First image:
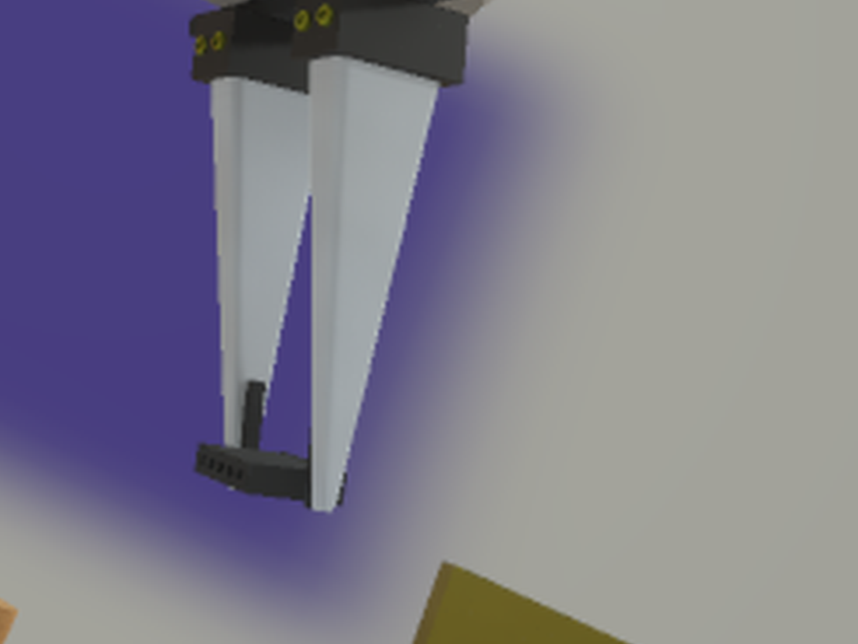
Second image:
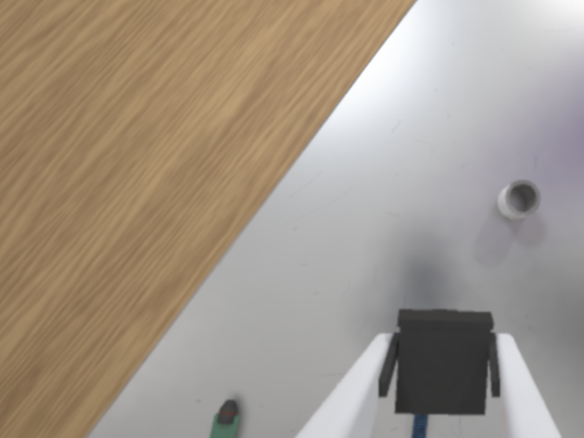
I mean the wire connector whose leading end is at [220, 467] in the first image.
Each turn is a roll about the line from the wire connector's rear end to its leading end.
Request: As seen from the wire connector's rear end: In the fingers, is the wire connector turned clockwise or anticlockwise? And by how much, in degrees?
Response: anticlockwise, 5 deg
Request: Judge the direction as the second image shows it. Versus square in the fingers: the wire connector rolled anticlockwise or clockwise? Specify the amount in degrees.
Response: anticlockwise, 5 deg
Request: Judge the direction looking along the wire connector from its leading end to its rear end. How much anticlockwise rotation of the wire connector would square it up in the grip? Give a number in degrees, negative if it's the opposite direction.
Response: 5
